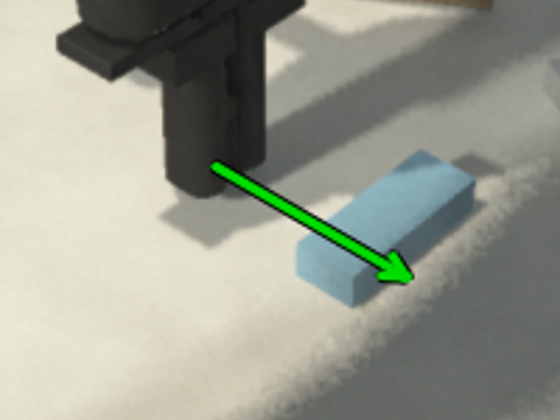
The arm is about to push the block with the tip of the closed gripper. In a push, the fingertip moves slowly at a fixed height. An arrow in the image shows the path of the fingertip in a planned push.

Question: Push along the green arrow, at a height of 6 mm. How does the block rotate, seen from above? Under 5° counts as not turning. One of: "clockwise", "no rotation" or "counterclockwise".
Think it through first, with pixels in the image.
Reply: The push goes from [215, 166] to [406, 277].
In the image, it goes mostly right.
The center of mass is at [387, 226].
The push's line passes below the center of mass.
Pushing right, below the center of mass, turns it counterclockwise.
Answer: counterclockwise
